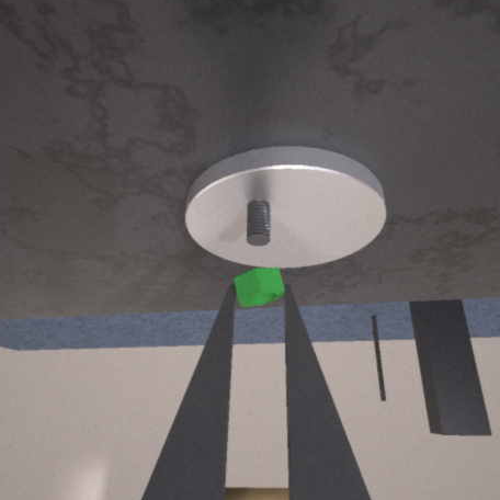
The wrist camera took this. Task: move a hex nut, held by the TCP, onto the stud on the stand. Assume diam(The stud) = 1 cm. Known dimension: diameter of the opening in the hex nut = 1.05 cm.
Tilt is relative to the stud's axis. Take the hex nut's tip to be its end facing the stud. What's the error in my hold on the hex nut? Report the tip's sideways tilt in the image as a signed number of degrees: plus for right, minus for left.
-14°

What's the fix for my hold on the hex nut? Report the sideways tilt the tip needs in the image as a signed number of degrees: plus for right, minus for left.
14°

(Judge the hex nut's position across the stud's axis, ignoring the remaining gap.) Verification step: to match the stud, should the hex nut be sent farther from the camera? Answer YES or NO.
YES

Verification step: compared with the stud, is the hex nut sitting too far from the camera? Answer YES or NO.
NO
